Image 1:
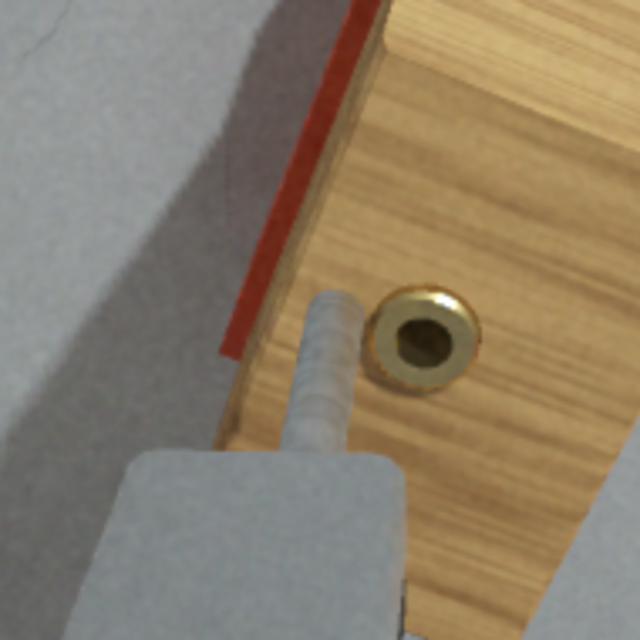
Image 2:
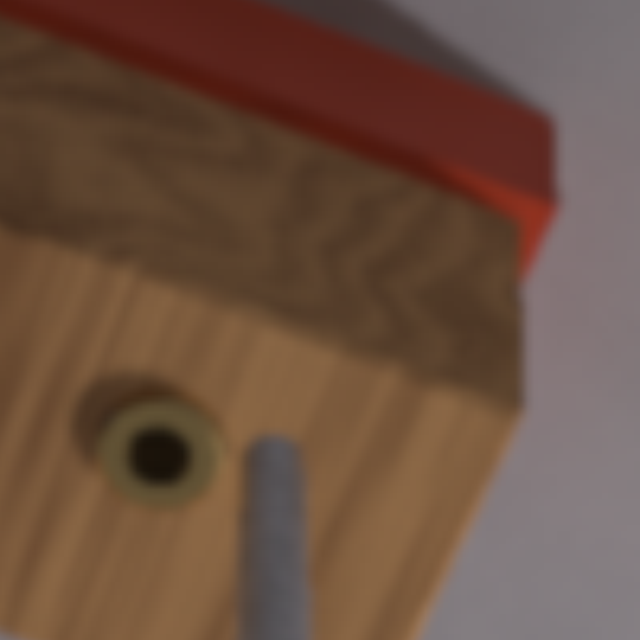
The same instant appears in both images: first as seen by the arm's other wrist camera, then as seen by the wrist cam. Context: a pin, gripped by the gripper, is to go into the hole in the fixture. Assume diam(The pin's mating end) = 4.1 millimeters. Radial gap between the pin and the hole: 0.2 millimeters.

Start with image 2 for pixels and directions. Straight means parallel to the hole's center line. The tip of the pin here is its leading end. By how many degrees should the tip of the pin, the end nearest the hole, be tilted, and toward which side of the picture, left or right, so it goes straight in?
5° to the right
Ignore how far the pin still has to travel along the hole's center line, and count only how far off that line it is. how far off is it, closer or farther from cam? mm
closer, 6.6 mm
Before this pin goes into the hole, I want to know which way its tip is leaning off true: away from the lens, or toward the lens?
Toward the lens
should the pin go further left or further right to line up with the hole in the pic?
further left
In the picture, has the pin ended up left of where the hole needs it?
No
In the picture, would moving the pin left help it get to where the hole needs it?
Yes
